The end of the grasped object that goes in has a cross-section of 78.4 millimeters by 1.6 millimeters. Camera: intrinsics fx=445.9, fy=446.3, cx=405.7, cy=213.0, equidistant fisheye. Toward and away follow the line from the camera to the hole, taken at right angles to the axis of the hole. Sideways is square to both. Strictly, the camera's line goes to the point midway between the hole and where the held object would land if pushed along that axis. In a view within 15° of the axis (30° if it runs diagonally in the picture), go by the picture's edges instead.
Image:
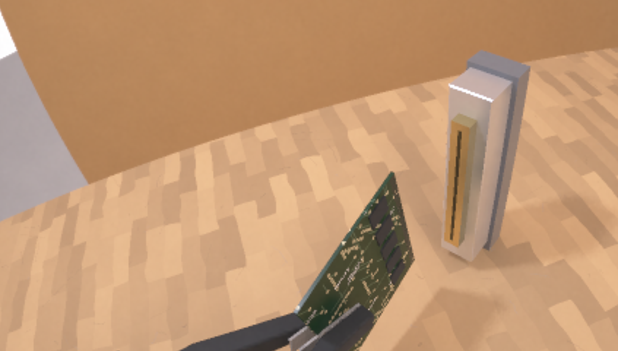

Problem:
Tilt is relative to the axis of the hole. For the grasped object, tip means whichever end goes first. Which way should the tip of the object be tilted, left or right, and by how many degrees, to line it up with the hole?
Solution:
Right, 9 degrees
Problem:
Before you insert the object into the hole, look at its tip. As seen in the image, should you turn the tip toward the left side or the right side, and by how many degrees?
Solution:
The right side, 9 degrees
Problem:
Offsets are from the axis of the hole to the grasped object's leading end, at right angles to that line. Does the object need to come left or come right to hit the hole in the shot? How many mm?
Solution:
Right, 8.6 mm
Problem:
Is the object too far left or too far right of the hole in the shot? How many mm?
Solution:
Left, 8.6 mm
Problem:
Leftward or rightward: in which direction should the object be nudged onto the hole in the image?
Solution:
Rightward
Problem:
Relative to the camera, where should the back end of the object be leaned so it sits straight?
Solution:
Toward the camera
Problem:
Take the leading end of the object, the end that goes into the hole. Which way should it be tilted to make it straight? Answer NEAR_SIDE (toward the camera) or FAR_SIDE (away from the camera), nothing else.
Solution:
FAR_SIDE
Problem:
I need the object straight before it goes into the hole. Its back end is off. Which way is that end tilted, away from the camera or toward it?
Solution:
Away from the camera.
